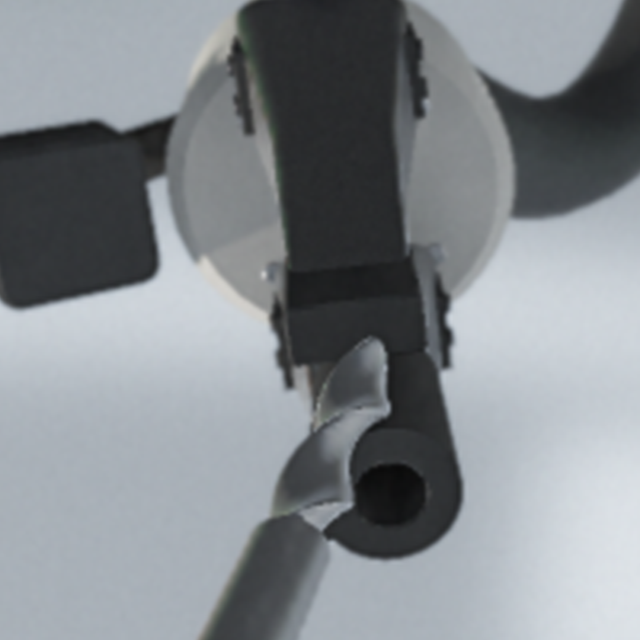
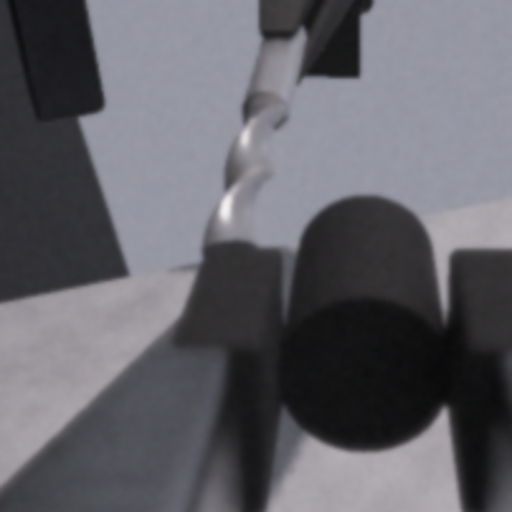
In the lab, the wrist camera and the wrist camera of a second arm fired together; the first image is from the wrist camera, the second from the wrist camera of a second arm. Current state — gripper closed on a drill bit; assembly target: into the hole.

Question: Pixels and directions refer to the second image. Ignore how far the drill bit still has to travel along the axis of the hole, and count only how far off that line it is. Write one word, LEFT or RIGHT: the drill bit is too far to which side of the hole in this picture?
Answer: LEFT
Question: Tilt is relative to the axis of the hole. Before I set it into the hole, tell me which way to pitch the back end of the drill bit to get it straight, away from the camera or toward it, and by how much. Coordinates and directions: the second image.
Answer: Away from the camera by 13.9°
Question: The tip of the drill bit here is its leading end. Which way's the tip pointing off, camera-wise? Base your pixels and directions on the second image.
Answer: Away from the camera.
